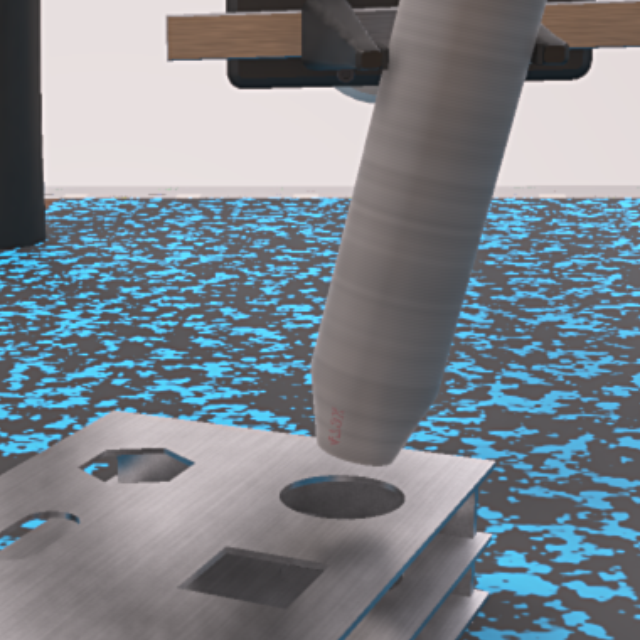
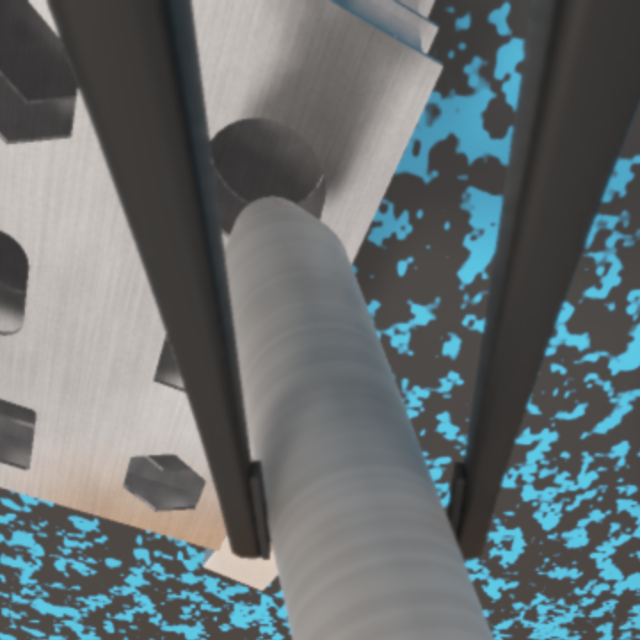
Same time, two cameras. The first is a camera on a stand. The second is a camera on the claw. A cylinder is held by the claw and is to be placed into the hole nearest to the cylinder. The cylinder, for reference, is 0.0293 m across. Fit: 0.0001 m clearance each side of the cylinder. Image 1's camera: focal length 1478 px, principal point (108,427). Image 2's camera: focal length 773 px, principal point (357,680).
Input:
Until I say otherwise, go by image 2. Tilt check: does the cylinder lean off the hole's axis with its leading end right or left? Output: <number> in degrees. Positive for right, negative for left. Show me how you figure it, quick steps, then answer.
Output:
Leading end at (271,238)
50 mm back along its center line: (312,375)
If it were straight, that would be at (255,379)
The difference has a component of 56.0 px right
At about 5.17 px/mm, that's 56.0 / 5.17 = 10.8 mm
Its rear end leans asin(10.8 / 50) = 12° that way, so its leading end points left
Answer: -12

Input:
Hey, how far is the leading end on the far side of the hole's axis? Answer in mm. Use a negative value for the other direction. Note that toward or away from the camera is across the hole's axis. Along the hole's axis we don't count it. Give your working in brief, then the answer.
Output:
Image 2: leading end at (271,238), hole at (262,190)
Image 1: leading end at (355,450), hole at (341,496)
Let g be the gap along the axis, d the offset away from image 2's camera, and s the offset to the right in image 2
s ≈ 3.4 mm
In image 2 it looks 8.8 mm out along the axis: 0.45 g + 0.89 d - 0.02 s = 8.8
In image 1 it looks 10.5 mm out along the axis: 0.94 g - 0.35 d - 0.05 s = 10.5
Solving: g = 12.7 mm, d = 3.6 mm
Answer: +3.6

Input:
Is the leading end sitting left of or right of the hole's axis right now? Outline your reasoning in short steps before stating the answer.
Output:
Leading end at (271,238), hole at (262,190)
Gap along the axis ≈ 12.8 mm
Pushed straight in, it lands at (275,208)
Its miss has a component of 14.9 px right
Scale that way ≈ 4.35 px/mm
Offset = 14.9 / 4.35 = 3.4 mm
Answer: Right
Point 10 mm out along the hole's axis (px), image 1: (342,456)
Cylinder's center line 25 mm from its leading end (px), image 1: (381,348)
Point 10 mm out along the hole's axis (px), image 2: (259,212)
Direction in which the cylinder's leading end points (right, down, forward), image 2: [-0.22, -0.83, 0.51]
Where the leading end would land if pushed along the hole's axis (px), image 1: (354,502)

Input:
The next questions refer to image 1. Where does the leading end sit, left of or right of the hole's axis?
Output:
Right

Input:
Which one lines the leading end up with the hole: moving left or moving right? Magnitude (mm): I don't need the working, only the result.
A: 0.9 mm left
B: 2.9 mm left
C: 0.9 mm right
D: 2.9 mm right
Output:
B
